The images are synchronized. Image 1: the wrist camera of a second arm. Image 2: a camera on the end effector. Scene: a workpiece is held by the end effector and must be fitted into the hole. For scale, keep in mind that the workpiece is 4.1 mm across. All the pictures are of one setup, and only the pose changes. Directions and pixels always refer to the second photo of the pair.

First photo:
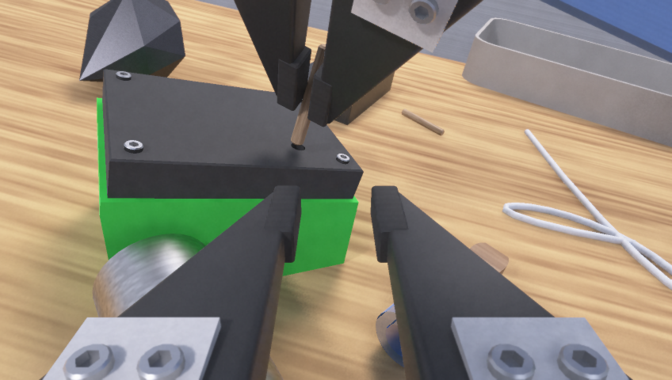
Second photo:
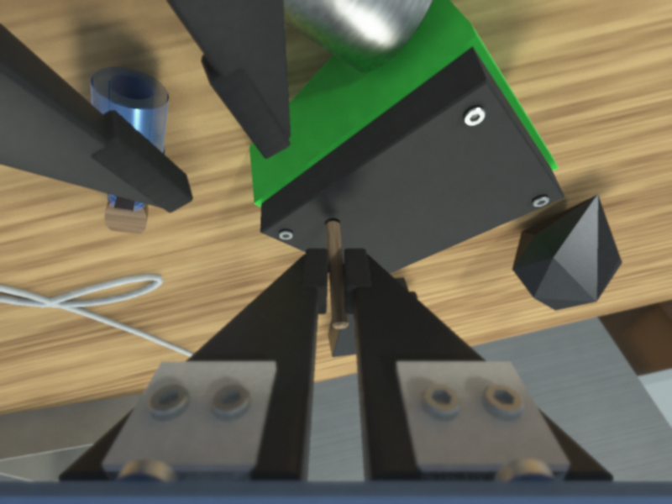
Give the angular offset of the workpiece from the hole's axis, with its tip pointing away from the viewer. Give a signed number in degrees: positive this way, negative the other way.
-1
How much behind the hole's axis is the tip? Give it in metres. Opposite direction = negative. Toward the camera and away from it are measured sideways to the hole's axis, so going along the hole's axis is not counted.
-0.003
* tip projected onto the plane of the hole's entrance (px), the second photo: [332, 216]
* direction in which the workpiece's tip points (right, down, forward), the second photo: [-0.07, -0.87, 0.49]

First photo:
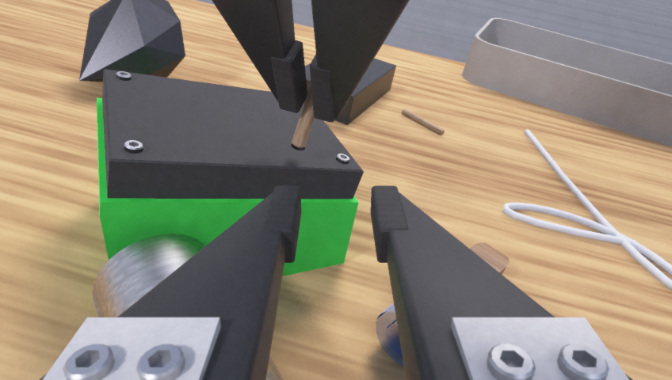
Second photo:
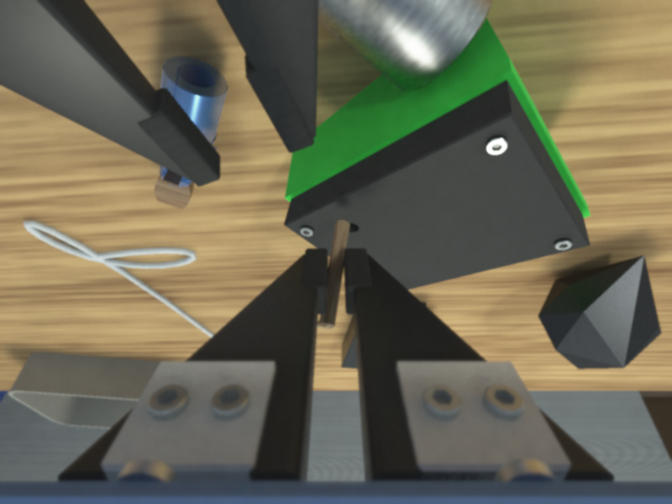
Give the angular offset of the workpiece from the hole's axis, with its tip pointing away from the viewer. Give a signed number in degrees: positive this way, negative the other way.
-7
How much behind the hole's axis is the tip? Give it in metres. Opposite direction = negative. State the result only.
-0.008
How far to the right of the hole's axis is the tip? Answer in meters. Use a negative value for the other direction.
-0.003
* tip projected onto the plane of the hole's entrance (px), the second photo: [345, 209]
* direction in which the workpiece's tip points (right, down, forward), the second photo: [0.15, -0.90, 0.42]

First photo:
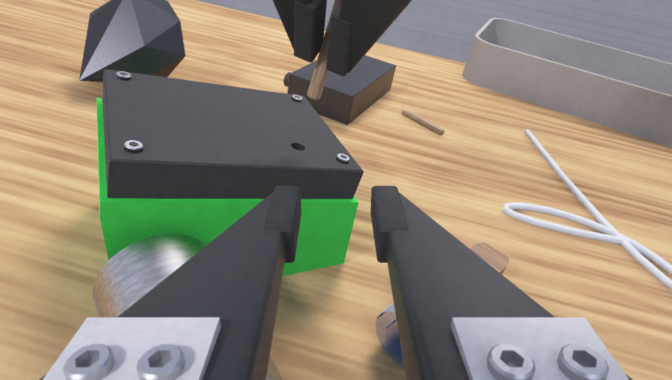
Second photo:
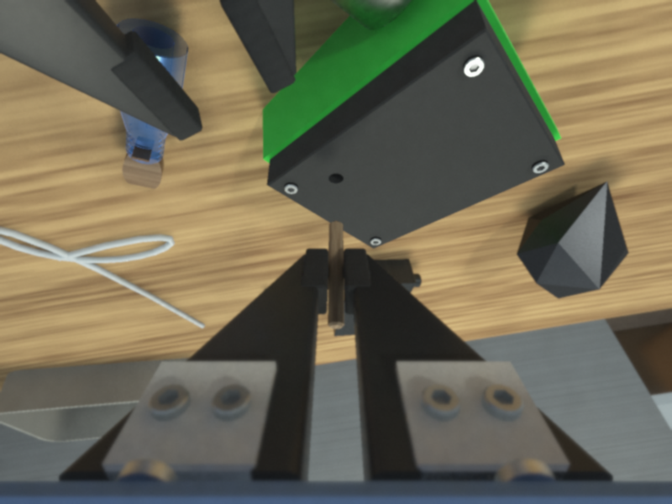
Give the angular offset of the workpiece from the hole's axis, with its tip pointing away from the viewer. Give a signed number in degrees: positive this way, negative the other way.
0
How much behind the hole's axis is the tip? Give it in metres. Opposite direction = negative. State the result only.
0.000
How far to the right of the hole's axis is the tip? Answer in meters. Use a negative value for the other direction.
0.000
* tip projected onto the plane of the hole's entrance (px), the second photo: [335, 178]
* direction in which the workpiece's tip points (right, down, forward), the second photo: [0.00, -0.87, 0.50]

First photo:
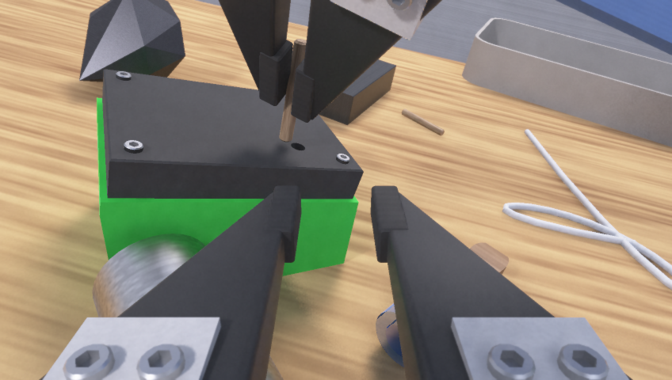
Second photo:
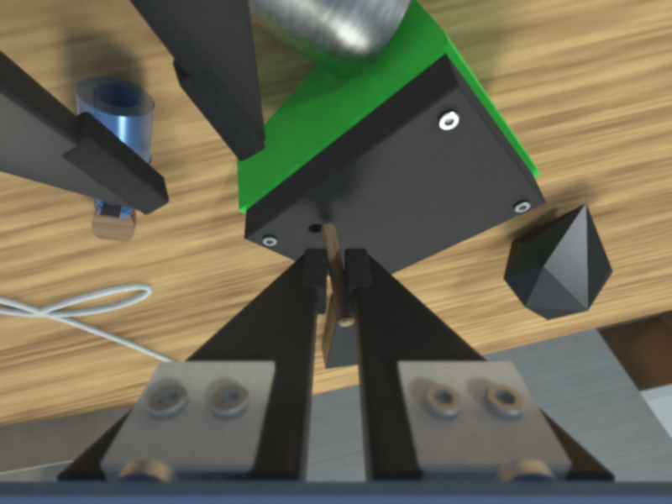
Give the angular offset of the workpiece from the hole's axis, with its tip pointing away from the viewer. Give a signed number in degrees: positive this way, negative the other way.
+3
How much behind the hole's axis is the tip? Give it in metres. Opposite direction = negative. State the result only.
-0.003
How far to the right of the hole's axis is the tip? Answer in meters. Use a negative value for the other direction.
+0.004
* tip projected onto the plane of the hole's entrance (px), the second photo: [327, 221]
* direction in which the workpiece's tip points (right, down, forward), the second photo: [-0.16, -0.81, 0.57]
